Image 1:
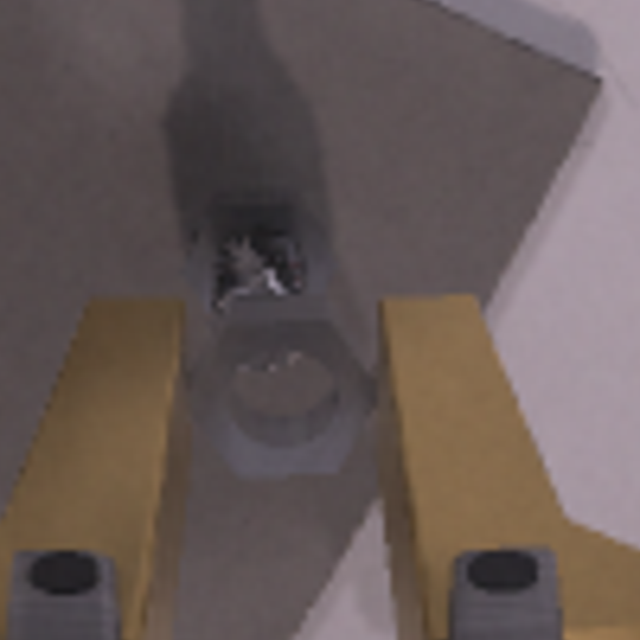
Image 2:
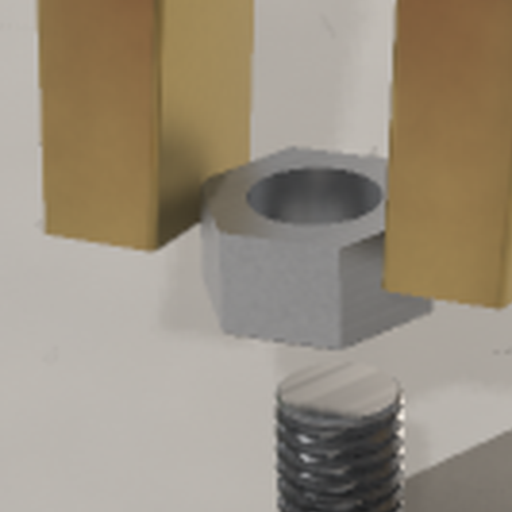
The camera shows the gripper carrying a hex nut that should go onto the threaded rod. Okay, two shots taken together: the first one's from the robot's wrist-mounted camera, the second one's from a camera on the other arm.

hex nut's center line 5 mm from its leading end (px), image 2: (315, 238)
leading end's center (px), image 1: (282, 370)
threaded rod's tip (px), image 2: (338, 390)
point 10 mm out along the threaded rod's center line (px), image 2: (336, 272)
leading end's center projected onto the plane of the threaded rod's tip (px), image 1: (282, 350)
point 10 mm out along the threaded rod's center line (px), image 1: (255, 361)
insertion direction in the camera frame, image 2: [0.03, 0.90, 0.43]
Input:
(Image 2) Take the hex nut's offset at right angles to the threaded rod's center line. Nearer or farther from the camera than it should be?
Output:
farther
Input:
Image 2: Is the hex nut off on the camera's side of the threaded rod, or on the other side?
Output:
the other side
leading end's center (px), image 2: (316, 297)
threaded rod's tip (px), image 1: (256, 330)
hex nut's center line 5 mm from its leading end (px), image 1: (282, 387)
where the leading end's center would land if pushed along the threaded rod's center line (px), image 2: (318, 371)
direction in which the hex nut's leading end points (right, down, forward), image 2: [0.03, 0.90, 0.43]
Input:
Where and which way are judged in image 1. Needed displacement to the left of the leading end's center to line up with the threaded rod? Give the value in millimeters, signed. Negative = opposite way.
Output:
+2.6
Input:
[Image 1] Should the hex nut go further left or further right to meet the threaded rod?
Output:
left
